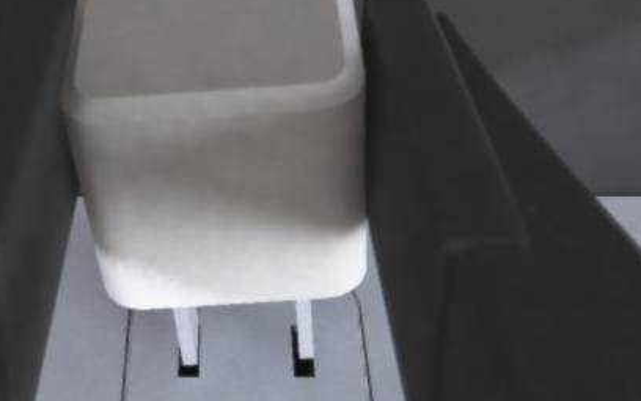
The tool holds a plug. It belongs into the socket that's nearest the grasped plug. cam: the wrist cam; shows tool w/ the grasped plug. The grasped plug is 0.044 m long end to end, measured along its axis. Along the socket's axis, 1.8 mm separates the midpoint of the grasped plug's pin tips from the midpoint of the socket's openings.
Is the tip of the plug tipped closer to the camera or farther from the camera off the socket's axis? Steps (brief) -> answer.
Tip at (248, 339)
30 mm back along its center line: (224, 141)
If it were straight, that would be at (253, 134)
The difference has a component of 7.4 px closer to the camera
At about 6.98 px/mm, that's 7.4 / 6.98 = 1.1 mm
Its back end leans asin(1.1 / 30) = 2° that way, so its tip points farther from the camera
Answer: farther
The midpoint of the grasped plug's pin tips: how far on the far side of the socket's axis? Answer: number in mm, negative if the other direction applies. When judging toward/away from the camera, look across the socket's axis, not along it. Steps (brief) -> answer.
Tip at (248, 339), socket at (245, 350)
Gap along the axis ≈ 1.8 mm
Pushed straight in, it lands at (247, 349)
Its miss has a component of 0.9 px farther from the camera
Scale that way ≈ 7.27 px/mm
Offset = 0.9 / 7.27 = 0.1 mm
Answer: 0.1
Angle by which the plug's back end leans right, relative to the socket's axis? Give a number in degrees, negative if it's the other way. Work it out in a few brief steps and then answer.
Tip at (248, 339)
30 mm back along its center line: (224, 141)
If it were straight, that would be at (253, 134)
The difference has a component of 28.6 px left
At about 10.61 px/mm, that's 28.6 / 10.61 = 2.7 mm
Its back end leans asin(2.7 / 30) = 5° that way, so its tip points right
Answer: -5
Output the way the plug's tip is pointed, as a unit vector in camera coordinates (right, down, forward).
[0.09, 0.78, 0.62]
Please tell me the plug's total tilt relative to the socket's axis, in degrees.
6°
